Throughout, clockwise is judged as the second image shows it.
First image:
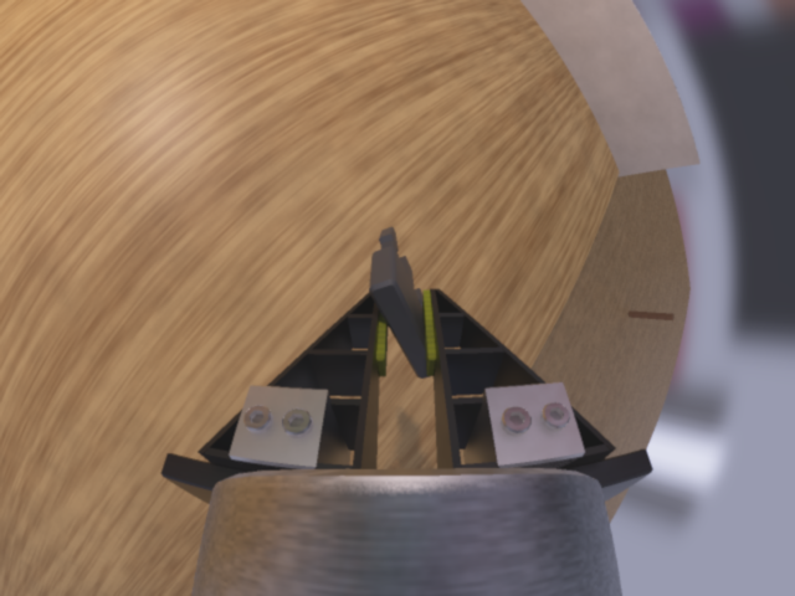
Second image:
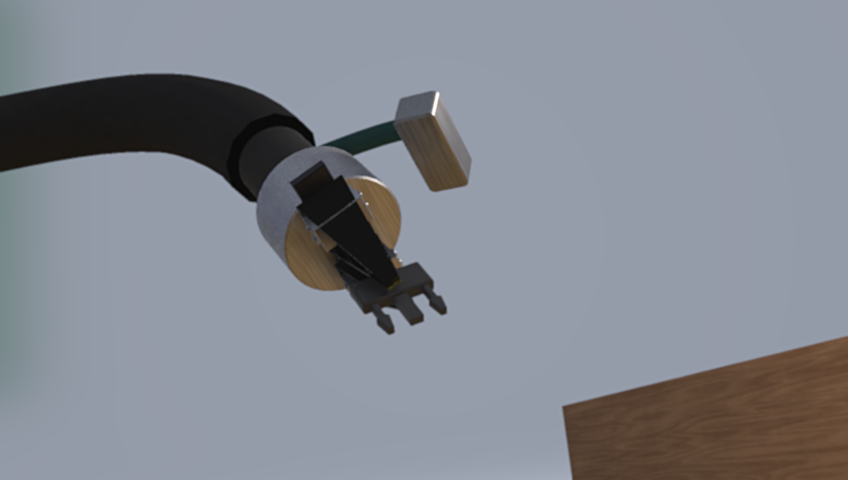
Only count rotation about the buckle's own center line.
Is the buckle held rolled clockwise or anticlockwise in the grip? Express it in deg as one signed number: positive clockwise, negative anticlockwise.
+20
